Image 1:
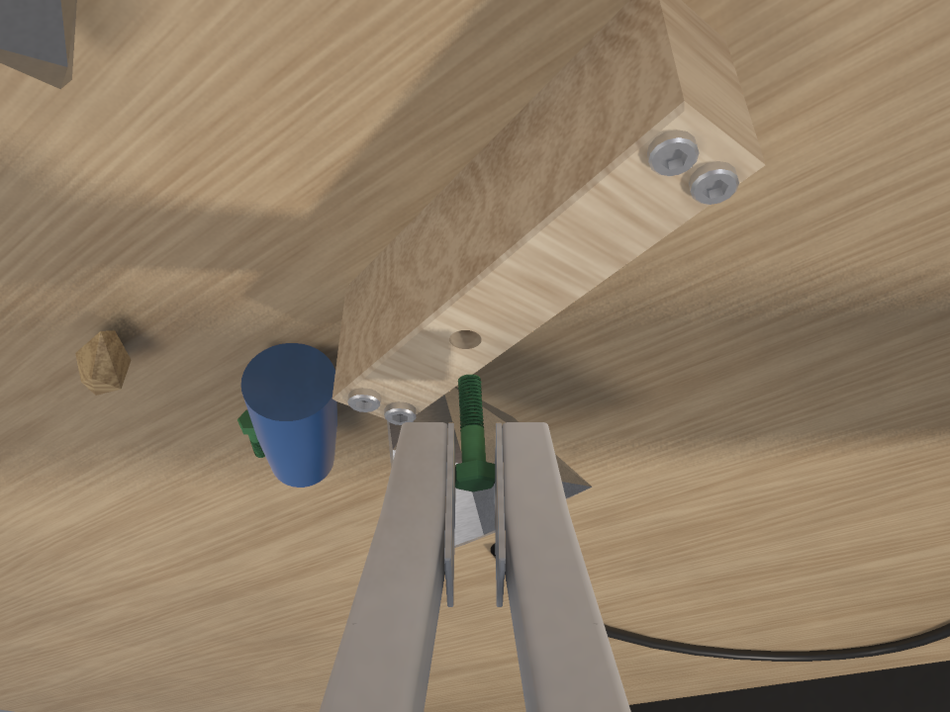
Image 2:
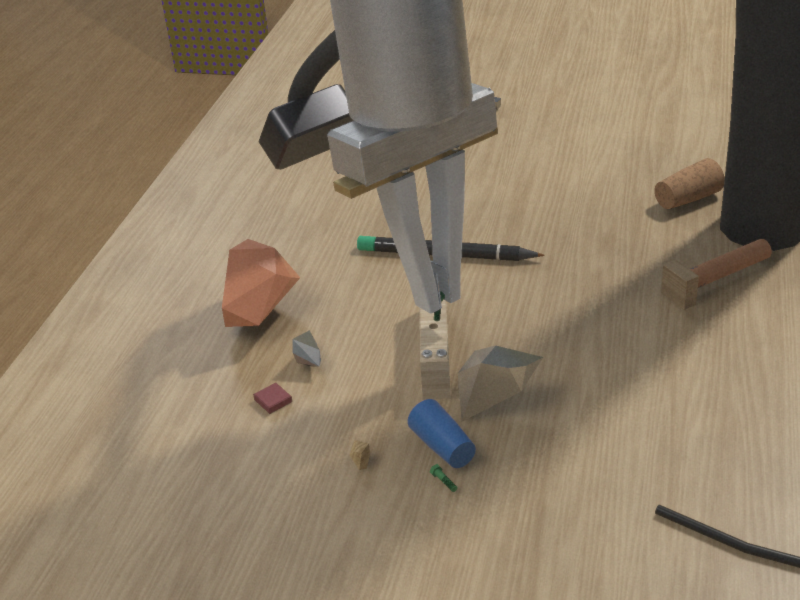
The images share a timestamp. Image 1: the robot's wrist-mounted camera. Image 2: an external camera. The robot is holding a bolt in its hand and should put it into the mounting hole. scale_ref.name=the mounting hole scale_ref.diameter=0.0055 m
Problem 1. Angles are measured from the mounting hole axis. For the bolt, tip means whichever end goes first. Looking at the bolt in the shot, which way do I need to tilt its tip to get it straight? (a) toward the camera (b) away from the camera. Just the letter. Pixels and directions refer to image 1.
b

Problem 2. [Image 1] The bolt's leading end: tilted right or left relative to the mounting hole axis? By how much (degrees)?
left, 3°

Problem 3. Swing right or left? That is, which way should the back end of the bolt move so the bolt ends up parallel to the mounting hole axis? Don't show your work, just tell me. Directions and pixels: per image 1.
left

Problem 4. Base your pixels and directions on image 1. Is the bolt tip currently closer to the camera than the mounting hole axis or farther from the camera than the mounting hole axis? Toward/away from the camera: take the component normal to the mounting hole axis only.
farther
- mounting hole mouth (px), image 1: (465, 339)
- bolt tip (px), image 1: (469, 379)
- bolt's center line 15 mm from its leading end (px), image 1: (474, 462)
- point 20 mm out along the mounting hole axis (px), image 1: (464, 443)
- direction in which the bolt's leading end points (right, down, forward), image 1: [-0.05, -0.87, 0.48]
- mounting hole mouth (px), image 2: (433, 326)
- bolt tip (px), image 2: (436, 319)
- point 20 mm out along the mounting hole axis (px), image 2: (431, 298)
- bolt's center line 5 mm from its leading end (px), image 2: (437, 312)
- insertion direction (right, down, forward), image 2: [0.06, 0.80, 0.59]
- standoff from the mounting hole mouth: 6 mm
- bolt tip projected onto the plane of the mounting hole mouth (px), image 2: (437, 327)
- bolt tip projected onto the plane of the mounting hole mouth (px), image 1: (469, 349)

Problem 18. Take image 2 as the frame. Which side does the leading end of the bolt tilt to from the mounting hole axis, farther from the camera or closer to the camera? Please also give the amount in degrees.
farther, 3°

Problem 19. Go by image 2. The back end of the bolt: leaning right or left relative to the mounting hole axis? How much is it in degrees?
right, 6°
